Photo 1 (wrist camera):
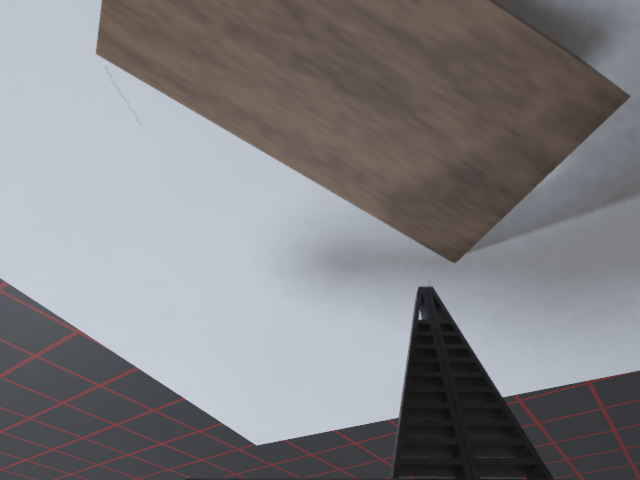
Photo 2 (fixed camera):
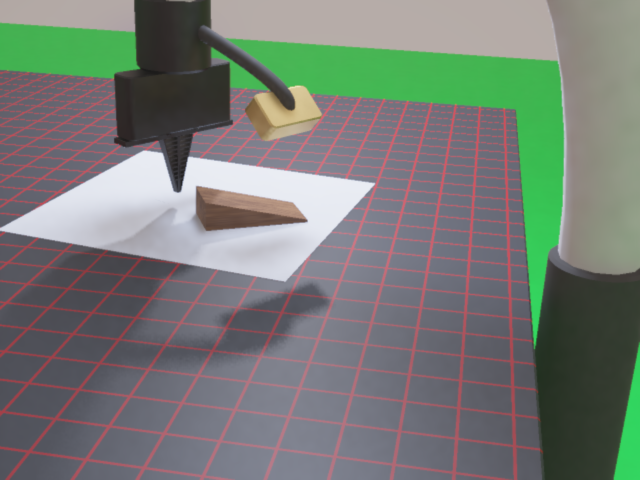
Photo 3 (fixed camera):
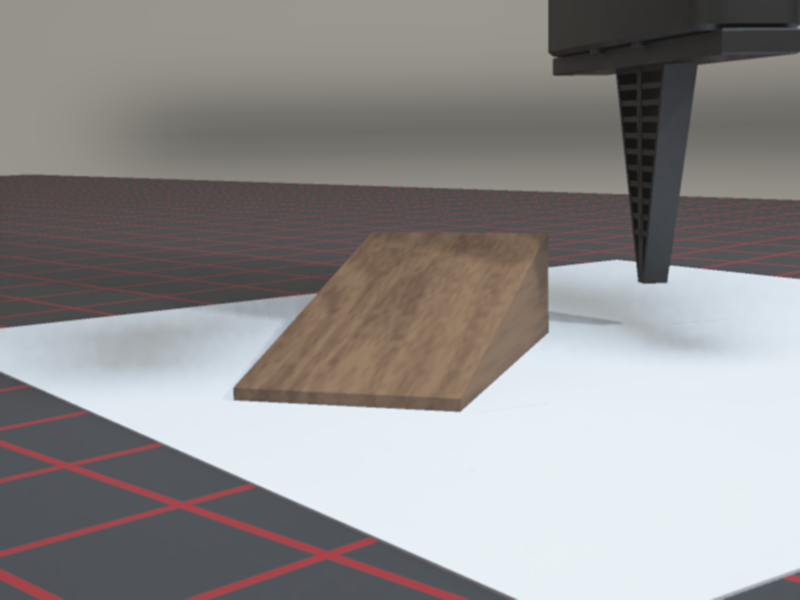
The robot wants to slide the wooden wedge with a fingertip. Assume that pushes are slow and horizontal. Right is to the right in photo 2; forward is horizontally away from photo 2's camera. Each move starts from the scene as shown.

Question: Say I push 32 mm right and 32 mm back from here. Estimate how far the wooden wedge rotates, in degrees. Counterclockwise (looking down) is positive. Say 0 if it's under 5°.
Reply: 9

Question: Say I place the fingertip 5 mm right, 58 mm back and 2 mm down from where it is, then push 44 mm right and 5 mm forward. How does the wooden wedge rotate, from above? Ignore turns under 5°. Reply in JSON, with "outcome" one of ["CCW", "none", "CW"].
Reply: {"outcome": "CCW"}

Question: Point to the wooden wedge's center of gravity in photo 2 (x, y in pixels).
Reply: [237, 209]

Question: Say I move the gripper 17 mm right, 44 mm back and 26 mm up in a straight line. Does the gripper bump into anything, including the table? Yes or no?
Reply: No

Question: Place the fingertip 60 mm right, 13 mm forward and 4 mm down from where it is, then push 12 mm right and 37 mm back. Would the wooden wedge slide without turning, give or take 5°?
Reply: No.

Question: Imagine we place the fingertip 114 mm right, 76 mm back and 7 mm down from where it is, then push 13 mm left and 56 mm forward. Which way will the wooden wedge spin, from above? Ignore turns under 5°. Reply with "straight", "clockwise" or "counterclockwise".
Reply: counterclockwise

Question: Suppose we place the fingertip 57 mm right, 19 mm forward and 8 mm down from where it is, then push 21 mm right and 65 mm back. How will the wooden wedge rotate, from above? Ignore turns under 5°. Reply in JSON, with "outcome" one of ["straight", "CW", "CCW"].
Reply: {"outcome": "CW"}

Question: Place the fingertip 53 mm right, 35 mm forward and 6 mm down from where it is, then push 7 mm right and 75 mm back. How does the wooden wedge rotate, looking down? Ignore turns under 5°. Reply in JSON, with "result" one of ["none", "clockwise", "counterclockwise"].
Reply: {"result": "counterclockwise"}

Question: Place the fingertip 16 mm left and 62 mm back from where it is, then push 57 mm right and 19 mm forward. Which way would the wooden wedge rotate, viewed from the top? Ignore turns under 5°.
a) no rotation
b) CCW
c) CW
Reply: a

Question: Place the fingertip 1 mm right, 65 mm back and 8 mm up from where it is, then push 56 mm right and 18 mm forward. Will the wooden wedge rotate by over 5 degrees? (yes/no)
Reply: yes

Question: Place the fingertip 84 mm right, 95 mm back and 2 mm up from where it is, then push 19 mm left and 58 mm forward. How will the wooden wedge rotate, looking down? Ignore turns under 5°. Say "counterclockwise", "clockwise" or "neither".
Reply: neither

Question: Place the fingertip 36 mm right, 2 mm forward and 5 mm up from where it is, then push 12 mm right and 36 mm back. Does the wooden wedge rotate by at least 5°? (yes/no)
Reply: yes
